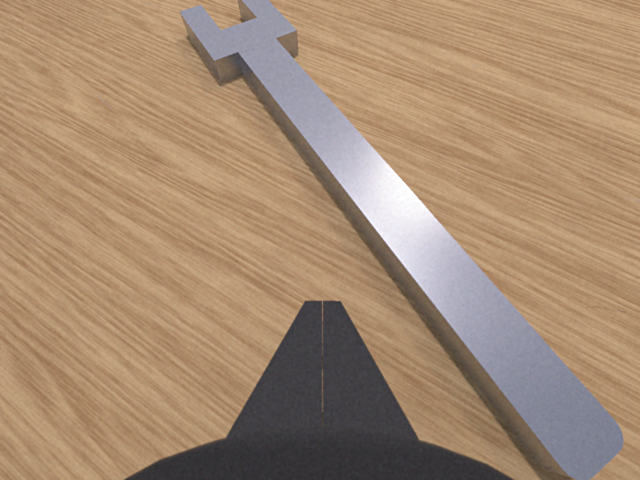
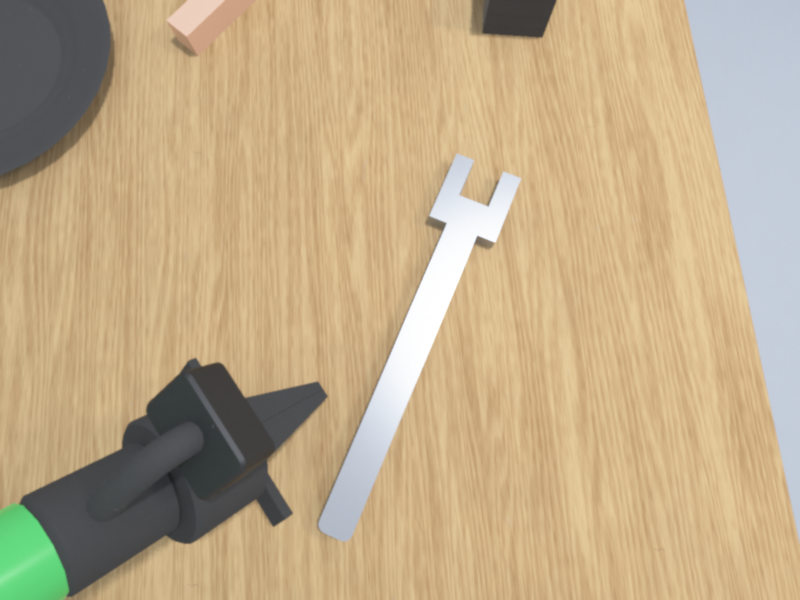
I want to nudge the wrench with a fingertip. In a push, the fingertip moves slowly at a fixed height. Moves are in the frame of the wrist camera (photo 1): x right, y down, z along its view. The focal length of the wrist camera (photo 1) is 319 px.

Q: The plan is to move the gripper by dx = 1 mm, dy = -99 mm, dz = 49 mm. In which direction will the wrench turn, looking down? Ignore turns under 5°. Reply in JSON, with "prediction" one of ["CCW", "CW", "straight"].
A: {"prediction": "straight"}

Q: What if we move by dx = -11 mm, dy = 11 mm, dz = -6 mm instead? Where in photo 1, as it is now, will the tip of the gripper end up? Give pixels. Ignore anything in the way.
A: (291, 352)

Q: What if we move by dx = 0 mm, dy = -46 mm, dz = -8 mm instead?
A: (323, 184)

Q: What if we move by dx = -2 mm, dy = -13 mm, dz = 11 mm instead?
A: (317, 275)
